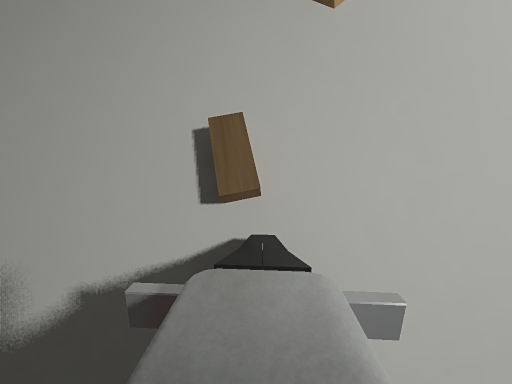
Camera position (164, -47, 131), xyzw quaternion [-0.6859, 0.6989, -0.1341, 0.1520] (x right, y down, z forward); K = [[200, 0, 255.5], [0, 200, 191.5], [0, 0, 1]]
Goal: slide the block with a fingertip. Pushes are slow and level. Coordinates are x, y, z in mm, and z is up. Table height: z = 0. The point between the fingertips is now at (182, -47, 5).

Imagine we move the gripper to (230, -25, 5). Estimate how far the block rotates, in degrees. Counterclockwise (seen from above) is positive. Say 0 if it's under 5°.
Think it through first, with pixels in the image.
The push goes from (262, 246) to (229, 177).
In the image, it goes mostly up.
The center of mass is at (233, 155).
The push's line passes left of the center of mass.
Pushing up, left of the center of mass, turns it clockwise.
Answer: -14

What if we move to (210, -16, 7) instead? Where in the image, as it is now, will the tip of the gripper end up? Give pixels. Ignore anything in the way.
(213, 204)

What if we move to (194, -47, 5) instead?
(262, 227)
